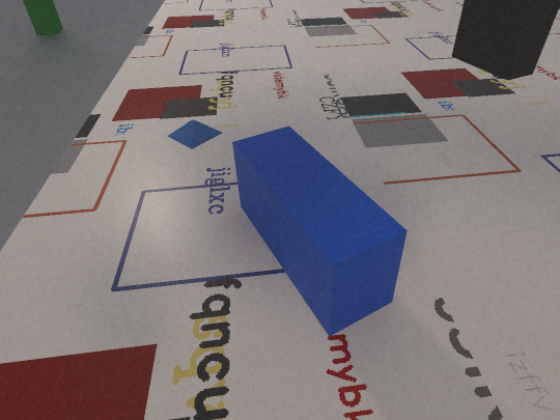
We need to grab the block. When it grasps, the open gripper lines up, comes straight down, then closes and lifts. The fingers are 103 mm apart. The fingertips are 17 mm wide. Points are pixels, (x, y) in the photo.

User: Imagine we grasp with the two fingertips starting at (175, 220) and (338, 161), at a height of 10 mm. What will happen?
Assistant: It's held firmly, and lifts cleanly.
